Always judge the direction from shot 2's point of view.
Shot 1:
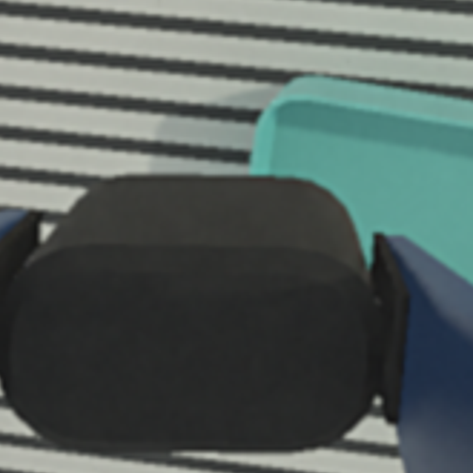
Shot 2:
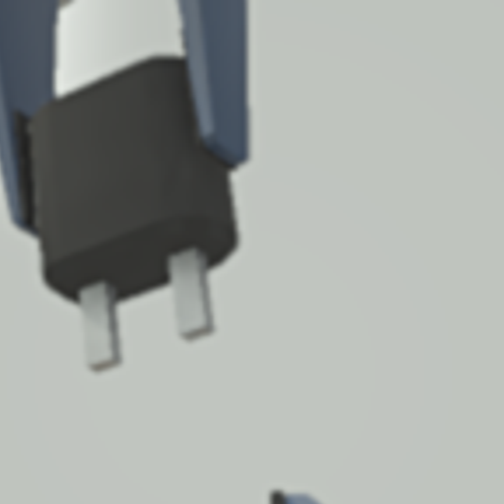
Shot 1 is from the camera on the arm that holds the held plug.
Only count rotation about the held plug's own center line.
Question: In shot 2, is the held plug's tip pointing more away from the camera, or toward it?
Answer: Toward
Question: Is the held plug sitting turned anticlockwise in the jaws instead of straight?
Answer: No
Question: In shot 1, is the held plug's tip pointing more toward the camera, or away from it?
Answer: Away
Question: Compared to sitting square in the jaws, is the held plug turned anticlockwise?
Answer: No
